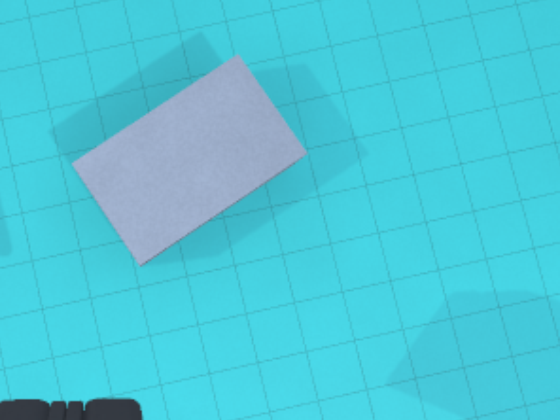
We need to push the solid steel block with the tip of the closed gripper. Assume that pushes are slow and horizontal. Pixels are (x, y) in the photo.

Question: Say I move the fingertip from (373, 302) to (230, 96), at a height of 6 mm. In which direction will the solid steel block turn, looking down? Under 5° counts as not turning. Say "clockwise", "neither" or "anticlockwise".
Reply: anticlockwise
